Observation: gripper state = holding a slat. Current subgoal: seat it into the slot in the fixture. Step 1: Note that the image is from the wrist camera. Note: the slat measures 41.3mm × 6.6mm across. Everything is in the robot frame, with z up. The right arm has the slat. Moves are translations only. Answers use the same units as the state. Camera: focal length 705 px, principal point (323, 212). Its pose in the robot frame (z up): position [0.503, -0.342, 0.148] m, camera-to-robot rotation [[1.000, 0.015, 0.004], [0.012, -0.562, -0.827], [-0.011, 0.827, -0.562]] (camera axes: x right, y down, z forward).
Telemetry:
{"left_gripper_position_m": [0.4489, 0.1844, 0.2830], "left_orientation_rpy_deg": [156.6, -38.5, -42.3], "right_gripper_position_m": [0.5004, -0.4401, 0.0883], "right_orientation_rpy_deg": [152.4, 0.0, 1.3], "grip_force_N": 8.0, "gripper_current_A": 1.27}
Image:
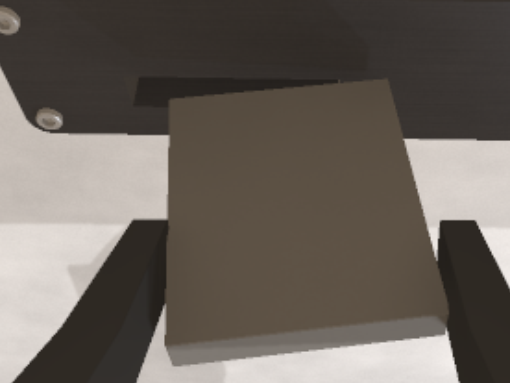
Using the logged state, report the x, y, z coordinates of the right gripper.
[0.5004, -0.4401, 0.0883]
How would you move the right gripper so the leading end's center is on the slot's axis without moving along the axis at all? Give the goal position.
[0.4901, -0.4466, 0.0883]
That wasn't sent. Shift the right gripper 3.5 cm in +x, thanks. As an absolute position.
[0.5354, -0.4401, 0.0883]
